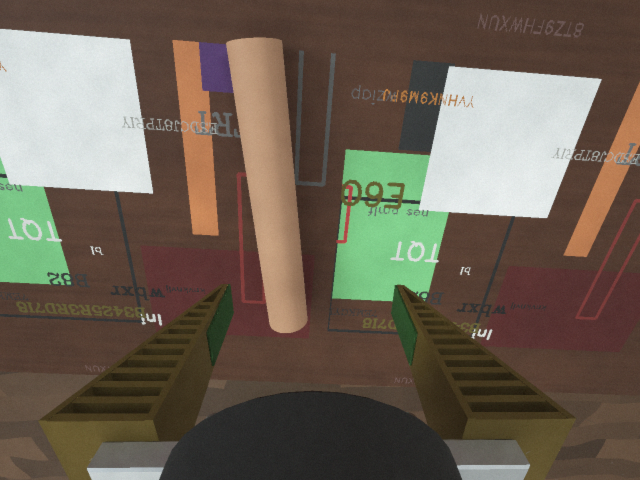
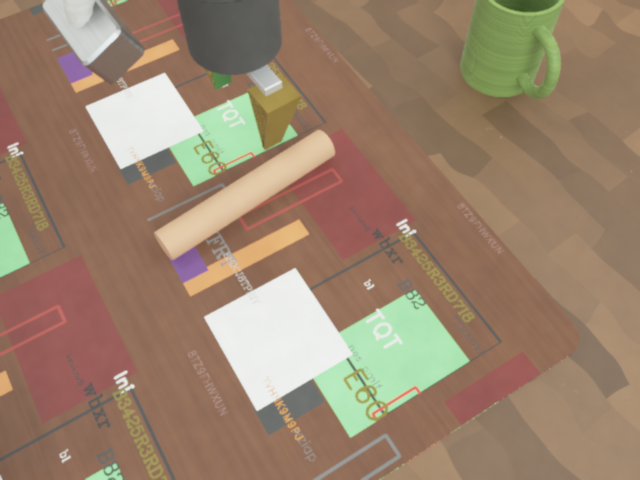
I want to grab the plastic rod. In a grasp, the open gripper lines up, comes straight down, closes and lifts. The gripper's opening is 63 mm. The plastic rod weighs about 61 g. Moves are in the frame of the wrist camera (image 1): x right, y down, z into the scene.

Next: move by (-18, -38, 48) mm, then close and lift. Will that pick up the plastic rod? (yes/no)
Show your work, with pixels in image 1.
Open fingertips: (223, 212) and (338, 213)
Their height above the table: 9 mm
Way in: clear.
The fingers overlap it by 15 mm from their tips.
Width at the pads: 24 mm
Once gripped, the pads press on it head-on.
Weight: about 61 g
Center of mass: (274, 207), 4 mm horizontally from the middle of where it's gripped
The pads can hold that.
Answer: yes

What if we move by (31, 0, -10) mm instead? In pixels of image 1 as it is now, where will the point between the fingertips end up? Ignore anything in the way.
(397, 304)

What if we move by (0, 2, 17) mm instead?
(313, 296)
